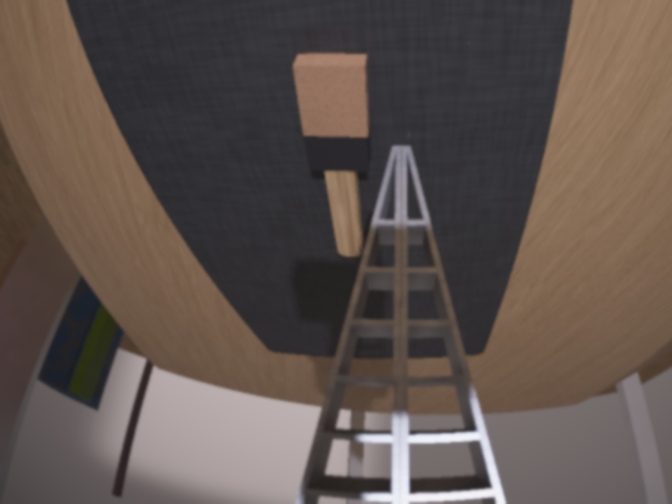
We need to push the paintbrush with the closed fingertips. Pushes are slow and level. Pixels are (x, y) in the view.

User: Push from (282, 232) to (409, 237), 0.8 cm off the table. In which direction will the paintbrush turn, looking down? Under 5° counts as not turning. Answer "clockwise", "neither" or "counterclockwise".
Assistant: counterclockwise

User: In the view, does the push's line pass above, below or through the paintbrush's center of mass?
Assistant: Below it

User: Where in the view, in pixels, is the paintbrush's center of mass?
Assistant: (340, 162)

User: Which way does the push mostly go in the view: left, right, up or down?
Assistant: right
